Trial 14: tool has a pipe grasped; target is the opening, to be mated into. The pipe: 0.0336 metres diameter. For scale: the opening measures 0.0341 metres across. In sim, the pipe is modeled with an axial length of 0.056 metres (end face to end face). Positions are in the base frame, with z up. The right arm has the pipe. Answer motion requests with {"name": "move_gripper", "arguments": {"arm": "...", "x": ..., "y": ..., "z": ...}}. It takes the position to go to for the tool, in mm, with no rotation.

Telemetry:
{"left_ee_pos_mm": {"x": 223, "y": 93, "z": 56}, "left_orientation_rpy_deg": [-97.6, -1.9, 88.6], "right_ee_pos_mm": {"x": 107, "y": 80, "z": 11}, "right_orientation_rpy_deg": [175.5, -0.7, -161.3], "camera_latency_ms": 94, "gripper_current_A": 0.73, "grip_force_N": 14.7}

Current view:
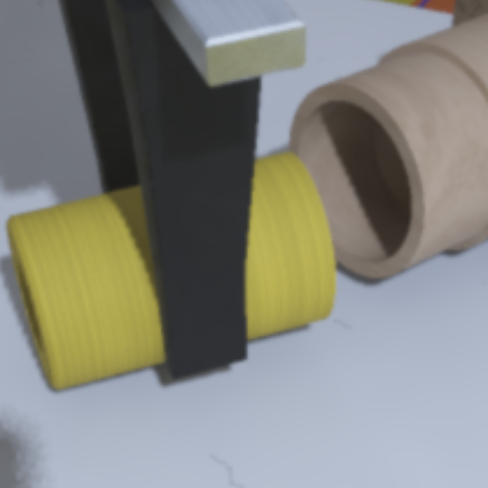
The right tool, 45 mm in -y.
{"name": "move_gripper", "arguments": {"arm": "right", "x": 107, "y": 35, "z": 11}}
